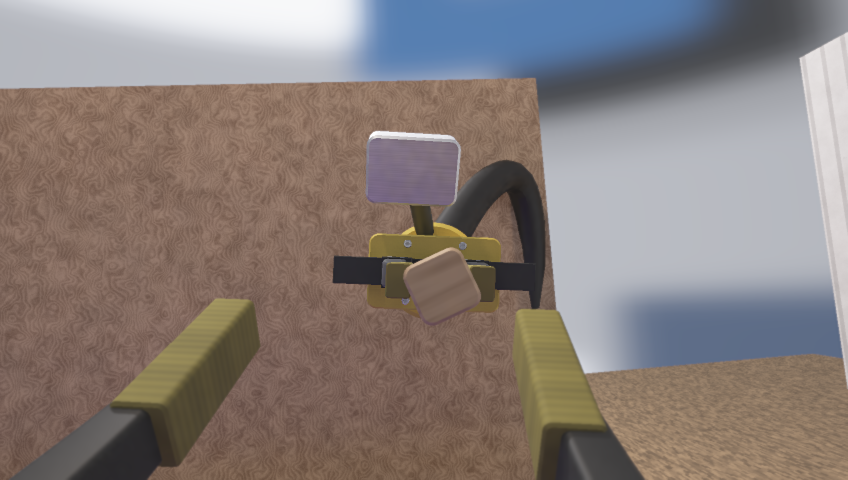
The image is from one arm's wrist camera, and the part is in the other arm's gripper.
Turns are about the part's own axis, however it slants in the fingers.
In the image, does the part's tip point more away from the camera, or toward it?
Toward
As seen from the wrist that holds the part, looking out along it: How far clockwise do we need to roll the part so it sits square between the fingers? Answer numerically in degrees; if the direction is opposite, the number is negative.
-27
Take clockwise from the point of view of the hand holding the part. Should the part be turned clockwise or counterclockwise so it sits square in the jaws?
Counterclockwise
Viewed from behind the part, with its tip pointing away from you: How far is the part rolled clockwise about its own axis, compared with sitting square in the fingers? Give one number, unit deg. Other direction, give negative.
+27
